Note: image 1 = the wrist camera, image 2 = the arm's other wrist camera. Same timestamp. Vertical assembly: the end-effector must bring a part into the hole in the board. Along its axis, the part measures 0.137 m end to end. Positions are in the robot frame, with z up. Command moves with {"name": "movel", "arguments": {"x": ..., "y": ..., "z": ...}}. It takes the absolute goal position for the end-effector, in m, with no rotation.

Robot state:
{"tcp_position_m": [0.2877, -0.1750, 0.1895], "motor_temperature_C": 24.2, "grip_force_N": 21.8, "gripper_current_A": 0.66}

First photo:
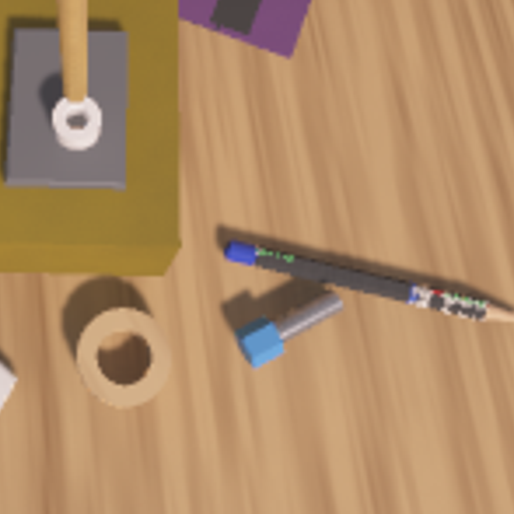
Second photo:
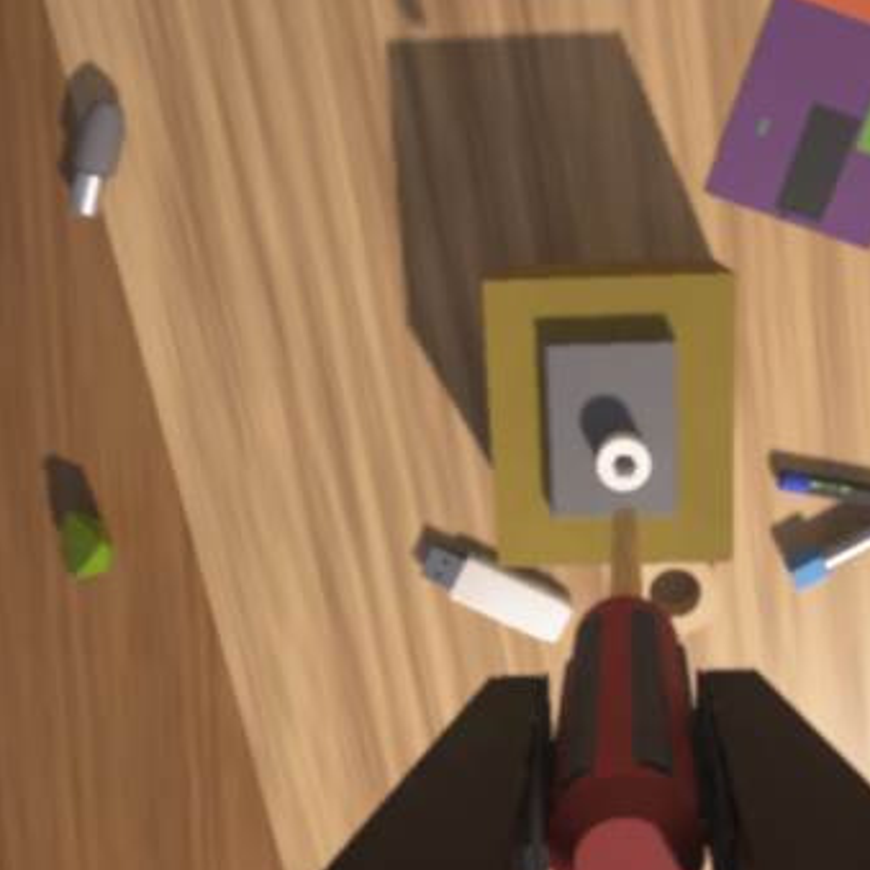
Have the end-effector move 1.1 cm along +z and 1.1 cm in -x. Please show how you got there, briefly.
Now at [0.2877, -0.1750, 0.1895]
Move by [-0.0110, 0.0000, 0.0110]
x: 0.2877 - 0.0110 = 0.2767
y: -0.1750 + 0.0000 = -0.1750
z: 0.1895 + 0.0110 = 0.2005
=> {"name": "movel", "arguments": {"x": 0.2767, "y": -0.1750, "z": 0.2005}}
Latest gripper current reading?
0.66 A
